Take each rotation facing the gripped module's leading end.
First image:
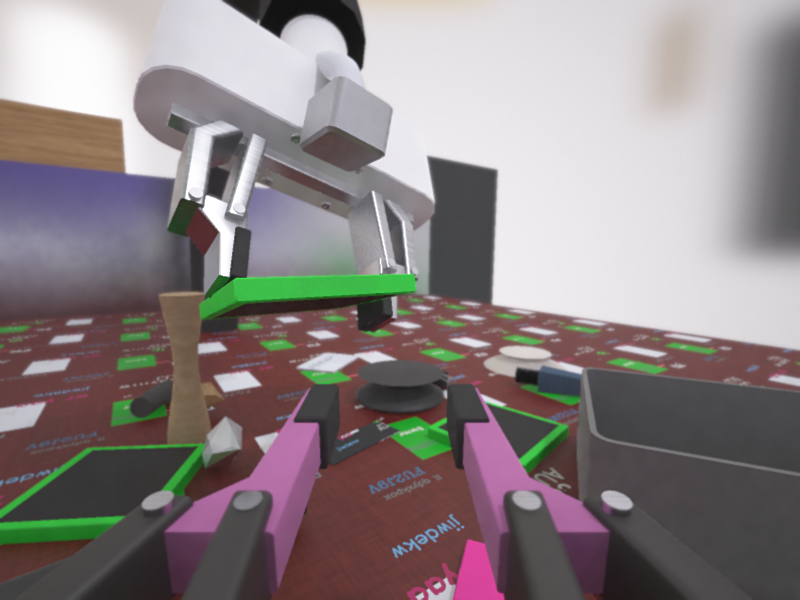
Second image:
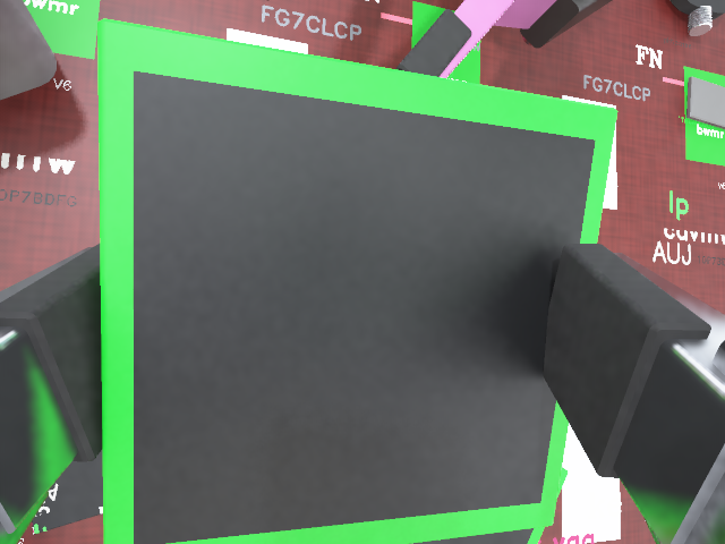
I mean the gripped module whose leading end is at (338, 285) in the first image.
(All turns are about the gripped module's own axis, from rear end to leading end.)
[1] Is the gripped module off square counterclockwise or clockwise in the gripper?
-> Counterclockwise
